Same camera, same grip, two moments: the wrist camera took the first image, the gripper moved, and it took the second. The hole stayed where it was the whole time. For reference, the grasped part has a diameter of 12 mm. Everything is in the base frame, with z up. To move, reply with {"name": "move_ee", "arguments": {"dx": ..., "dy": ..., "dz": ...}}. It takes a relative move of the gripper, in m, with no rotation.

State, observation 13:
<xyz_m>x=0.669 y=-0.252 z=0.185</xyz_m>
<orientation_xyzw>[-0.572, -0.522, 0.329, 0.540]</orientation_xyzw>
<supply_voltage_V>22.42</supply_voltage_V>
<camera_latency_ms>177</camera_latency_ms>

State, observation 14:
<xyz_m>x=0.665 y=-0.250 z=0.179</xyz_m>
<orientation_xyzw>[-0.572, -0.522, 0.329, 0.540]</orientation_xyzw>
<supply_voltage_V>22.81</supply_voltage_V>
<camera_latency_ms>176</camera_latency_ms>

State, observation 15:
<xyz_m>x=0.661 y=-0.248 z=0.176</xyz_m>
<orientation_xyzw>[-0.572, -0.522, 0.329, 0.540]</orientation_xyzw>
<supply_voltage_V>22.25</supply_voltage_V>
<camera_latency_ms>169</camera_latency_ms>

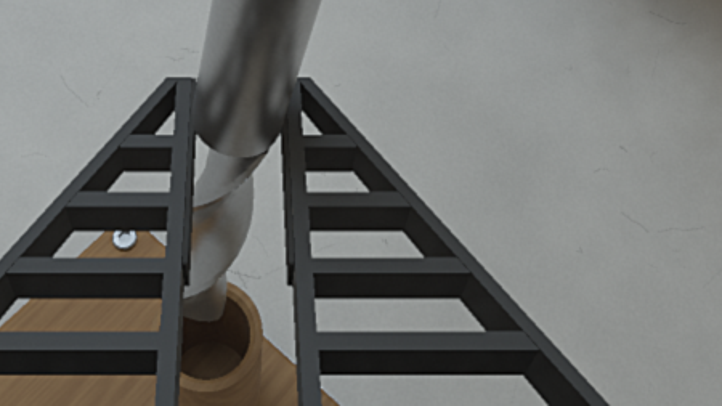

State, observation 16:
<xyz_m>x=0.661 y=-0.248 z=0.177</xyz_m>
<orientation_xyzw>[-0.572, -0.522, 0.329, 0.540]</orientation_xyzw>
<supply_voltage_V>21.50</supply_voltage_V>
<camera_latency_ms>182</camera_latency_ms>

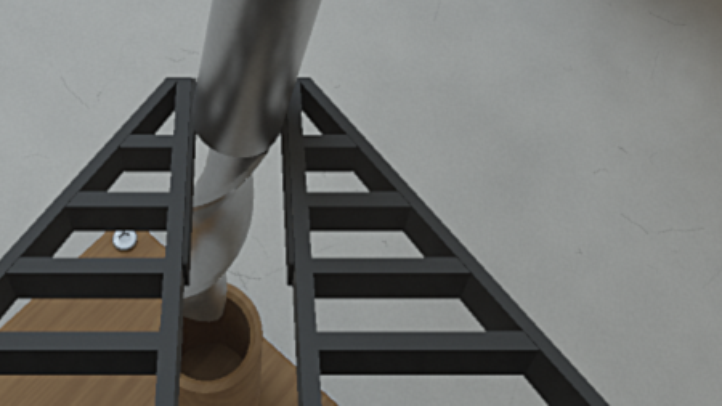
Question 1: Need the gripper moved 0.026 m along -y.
{"name": "move_ee", "arguments": {"dx": 0.000, "dy": -0.026, "dz": 0.000}}
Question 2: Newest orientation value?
[-0.572, -0.522, 0.329, 0.540]
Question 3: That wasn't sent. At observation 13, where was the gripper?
x=0.669 y=-0.252 z=0.185
